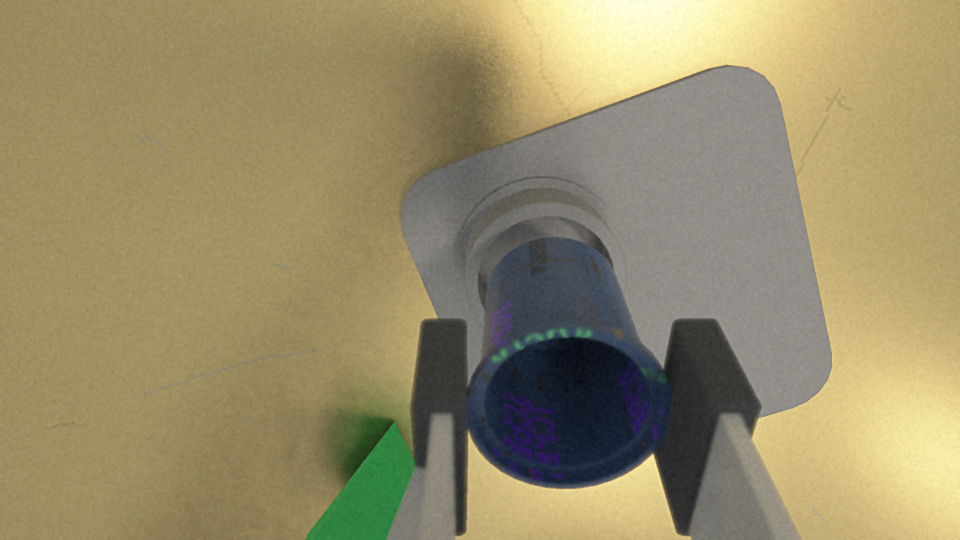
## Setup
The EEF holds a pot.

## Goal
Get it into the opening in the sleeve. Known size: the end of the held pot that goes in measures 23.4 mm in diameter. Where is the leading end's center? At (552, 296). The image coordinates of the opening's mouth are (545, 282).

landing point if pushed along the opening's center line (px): (544, 270)
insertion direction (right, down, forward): [0.00, -0.33, 0.94]
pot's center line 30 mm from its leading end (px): (567, 408)
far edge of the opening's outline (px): (562, 341)
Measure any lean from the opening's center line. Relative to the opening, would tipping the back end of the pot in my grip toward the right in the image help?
Yes
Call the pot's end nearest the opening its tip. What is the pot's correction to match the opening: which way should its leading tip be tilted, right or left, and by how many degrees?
Left, 4 degrees
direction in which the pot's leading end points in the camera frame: [0.03, -0.47, 0.88]
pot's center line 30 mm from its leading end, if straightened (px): (575, 380)
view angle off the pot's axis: 31 deg
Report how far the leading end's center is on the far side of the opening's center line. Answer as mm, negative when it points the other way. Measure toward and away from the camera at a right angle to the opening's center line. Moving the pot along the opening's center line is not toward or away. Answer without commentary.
-2.4
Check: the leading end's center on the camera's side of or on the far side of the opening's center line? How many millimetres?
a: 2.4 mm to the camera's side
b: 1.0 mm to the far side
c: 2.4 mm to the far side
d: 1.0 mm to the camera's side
a
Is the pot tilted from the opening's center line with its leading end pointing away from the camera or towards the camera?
towards
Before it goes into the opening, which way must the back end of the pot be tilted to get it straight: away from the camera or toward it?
The back end must be tilted 8° toward the camera.
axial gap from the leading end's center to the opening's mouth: 13.7 mm
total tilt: 9 deg
